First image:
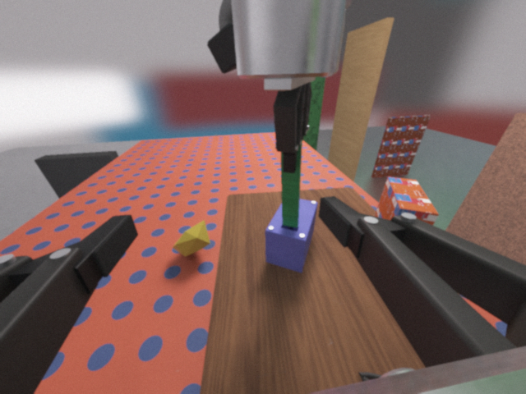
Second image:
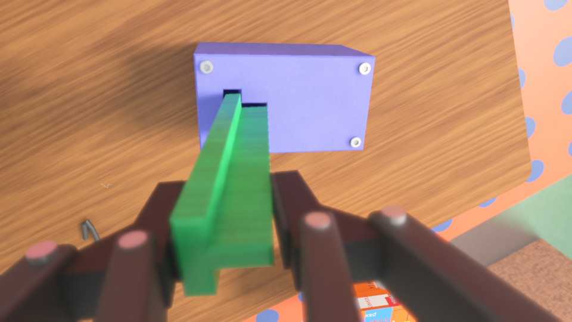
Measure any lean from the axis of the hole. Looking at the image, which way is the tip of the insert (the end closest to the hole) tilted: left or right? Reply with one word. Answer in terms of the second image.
right

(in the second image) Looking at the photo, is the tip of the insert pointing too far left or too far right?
It's pointing too far right.

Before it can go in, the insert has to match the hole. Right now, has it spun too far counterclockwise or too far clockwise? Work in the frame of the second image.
counterclockwise

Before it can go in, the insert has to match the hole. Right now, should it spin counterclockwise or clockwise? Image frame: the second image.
clockwise

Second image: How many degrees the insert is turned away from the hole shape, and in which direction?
4° counterclockwise

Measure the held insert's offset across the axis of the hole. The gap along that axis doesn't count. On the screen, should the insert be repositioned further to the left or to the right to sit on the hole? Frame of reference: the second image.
It should be repositioned further to the left.

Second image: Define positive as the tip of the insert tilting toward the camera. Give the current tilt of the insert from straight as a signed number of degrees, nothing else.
-2
